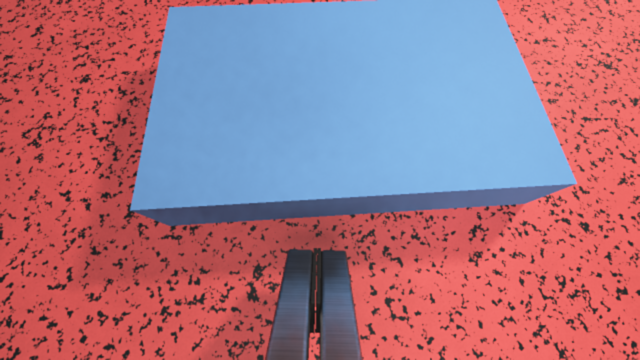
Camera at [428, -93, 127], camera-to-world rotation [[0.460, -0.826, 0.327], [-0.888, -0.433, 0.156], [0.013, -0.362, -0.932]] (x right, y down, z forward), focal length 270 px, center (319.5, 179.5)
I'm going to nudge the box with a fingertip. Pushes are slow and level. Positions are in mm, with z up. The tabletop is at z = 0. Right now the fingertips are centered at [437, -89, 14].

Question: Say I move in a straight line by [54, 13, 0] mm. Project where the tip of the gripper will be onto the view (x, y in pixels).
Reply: [344, 142]

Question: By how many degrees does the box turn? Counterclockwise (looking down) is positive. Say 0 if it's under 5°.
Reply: 0
